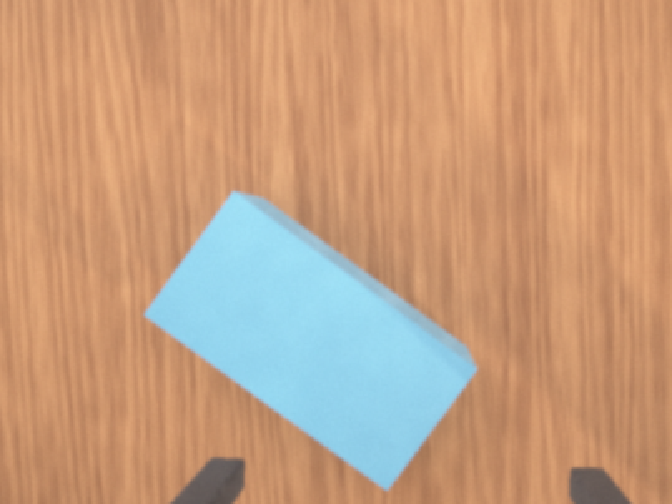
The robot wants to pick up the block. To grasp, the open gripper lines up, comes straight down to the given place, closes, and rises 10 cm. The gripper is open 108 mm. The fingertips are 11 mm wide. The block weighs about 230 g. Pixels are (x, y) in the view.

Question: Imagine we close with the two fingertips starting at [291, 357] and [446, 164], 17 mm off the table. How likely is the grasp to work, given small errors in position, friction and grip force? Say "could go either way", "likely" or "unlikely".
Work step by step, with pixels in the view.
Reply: Way in: a finger hits the block at [254, 383].
Answer: unlikely
